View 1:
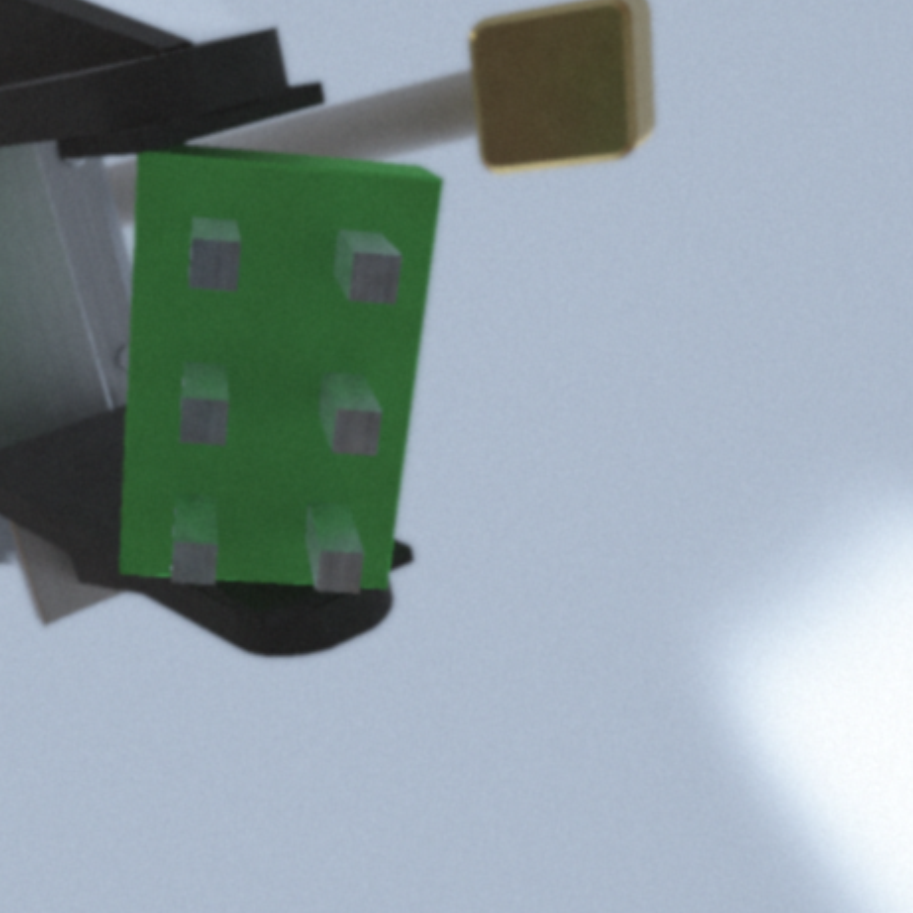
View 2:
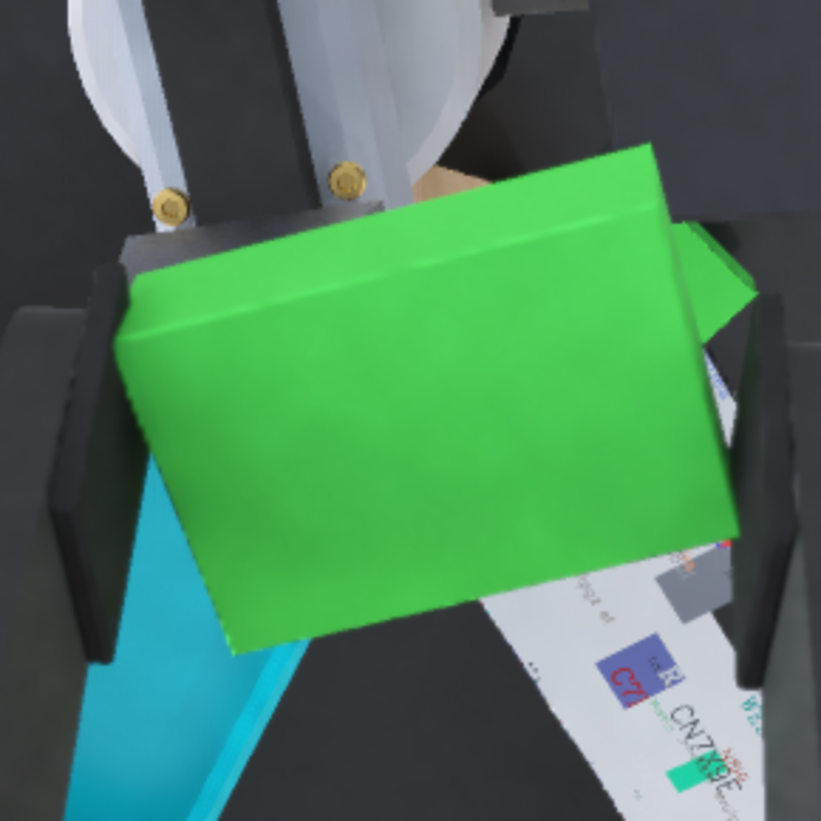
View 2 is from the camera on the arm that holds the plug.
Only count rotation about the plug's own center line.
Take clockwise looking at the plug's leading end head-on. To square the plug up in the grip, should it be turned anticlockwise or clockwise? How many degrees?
18° anticlockwise

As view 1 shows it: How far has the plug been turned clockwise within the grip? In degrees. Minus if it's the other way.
+18
